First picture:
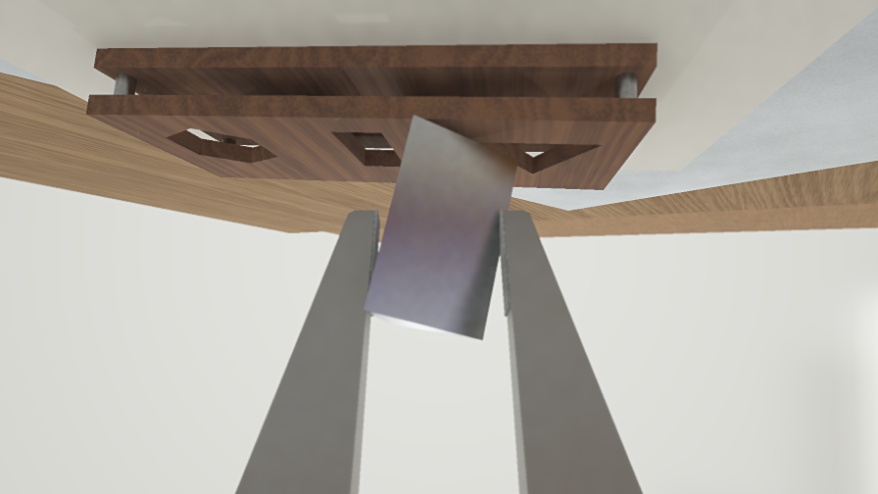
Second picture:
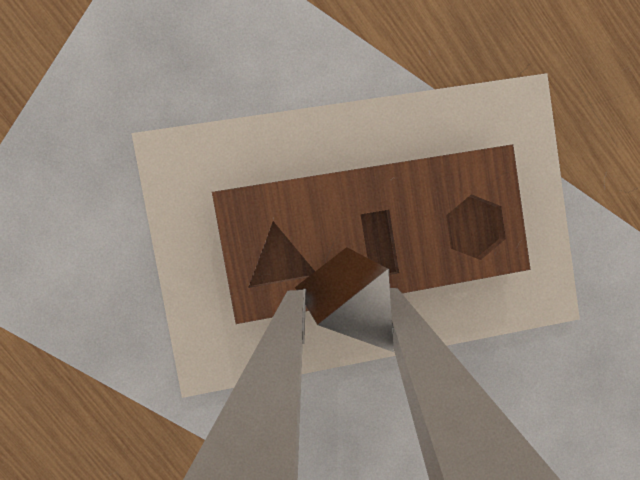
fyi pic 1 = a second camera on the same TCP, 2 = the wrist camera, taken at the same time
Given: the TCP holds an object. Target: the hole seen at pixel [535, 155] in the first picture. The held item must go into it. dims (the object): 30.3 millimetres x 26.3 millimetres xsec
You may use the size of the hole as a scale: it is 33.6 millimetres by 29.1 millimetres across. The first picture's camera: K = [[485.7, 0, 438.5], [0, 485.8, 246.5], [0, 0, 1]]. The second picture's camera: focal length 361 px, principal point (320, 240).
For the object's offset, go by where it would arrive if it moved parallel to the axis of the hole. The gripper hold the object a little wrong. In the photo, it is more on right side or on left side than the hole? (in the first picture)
Left side

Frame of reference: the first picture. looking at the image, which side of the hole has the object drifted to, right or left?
left

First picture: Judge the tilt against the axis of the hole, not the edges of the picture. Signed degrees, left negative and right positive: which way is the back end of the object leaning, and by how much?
-8°

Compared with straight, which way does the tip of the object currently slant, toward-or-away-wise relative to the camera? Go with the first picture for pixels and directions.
Away from the camera

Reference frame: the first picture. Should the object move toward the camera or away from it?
away

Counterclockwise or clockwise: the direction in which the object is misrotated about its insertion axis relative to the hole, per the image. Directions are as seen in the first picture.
clockwise
